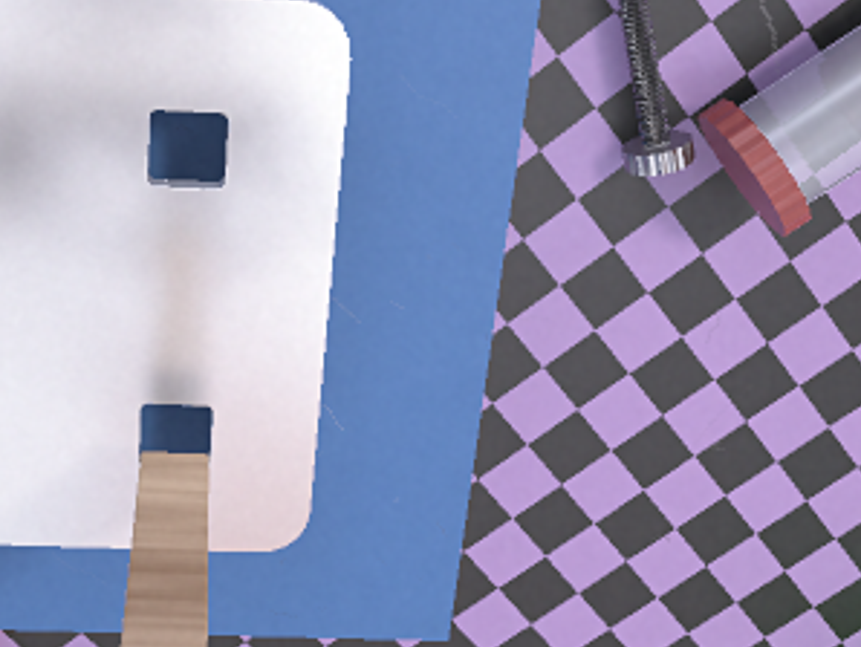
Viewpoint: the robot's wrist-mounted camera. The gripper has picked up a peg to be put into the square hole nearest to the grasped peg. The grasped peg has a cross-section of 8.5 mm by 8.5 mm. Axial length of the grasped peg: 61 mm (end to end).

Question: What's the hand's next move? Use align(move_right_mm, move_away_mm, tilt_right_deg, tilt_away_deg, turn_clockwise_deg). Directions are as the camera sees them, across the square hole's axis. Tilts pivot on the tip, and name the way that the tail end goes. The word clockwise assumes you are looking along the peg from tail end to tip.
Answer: align(0.0, 0.0, 0, 0, 0)
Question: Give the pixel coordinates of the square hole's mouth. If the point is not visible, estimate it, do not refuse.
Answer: [175, 437]
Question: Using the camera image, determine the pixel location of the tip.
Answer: [173, 482]
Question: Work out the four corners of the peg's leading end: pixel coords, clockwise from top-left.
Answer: [140, 451], [209, 454], [206, 512], [139, 510]
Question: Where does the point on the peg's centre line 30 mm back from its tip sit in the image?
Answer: [165, 630]
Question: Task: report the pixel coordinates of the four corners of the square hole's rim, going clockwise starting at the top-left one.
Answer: [140, 404], [213, 406], [209, 469], [138, 467]
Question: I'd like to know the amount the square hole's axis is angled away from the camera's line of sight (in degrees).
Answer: 29 deg
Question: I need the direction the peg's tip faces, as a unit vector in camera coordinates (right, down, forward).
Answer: [-0.03, -0.40, 0.92]
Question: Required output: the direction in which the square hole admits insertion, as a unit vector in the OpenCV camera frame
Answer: [-0.04, -0.40, 0.92]
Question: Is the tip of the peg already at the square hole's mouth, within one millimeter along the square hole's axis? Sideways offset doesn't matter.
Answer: no
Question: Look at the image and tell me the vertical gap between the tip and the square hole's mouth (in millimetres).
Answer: 12 mm
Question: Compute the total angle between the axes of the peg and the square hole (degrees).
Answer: 0 deg
